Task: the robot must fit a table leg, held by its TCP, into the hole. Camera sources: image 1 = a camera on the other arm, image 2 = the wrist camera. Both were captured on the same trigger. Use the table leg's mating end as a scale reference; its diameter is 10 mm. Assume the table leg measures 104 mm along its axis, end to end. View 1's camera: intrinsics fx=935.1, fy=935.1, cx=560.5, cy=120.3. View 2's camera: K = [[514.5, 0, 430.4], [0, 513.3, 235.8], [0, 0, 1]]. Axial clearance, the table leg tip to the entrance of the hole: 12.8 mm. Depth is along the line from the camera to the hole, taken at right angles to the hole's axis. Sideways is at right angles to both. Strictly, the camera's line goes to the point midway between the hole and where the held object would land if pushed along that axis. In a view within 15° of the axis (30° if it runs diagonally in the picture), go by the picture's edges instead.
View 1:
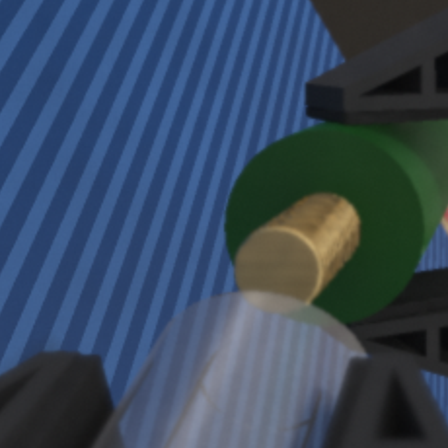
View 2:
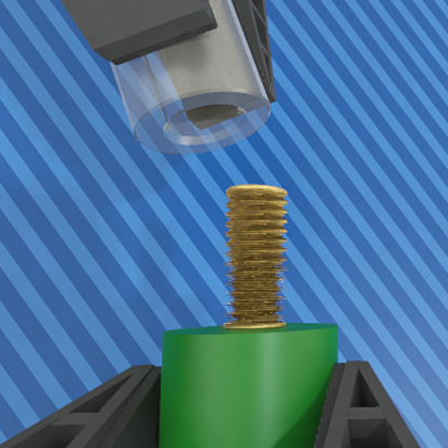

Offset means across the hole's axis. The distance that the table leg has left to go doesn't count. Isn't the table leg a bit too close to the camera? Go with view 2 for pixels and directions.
No
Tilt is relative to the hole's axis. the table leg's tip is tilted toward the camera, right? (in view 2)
yes
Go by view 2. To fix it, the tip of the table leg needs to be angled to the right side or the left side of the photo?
It needs to be angled to the left side.
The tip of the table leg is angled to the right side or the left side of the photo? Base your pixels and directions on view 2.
It is angled to the right side.
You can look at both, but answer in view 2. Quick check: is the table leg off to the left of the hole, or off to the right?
It's off to the right.
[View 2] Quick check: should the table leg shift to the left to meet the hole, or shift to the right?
It should shift to the left.
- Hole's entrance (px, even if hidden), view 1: (266, 378)
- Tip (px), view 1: (277, 271)
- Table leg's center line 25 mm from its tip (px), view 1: (328, 224)
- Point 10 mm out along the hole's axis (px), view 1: (292, 315)
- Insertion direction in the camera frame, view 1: [0.00, 0.44, -0.90]
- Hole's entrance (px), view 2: (207, 125)
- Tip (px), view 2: (257, 190)
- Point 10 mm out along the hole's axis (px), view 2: (226, 180)
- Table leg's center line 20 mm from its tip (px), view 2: (255, 311)
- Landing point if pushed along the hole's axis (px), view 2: (232, 121)
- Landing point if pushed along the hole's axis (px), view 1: (240, 348)
